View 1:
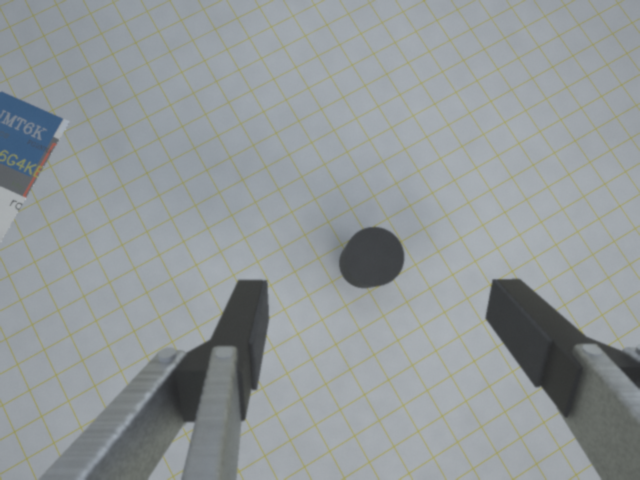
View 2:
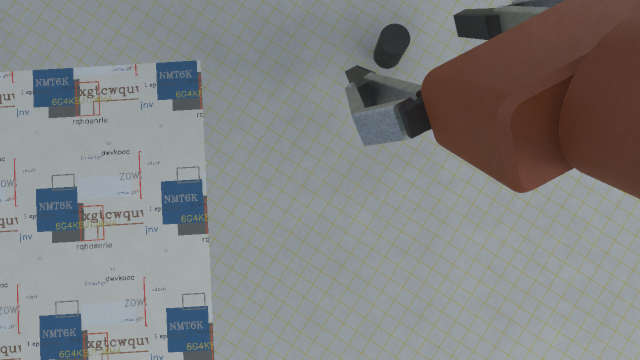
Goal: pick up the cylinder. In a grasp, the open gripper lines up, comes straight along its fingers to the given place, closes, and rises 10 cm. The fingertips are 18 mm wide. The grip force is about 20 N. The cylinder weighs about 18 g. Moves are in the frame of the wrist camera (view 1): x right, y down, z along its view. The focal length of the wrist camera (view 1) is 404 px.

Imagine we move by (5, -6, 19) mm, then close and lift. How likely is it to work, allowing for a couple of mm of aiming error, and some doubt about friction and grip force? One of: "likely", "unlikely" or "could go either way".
unlikely
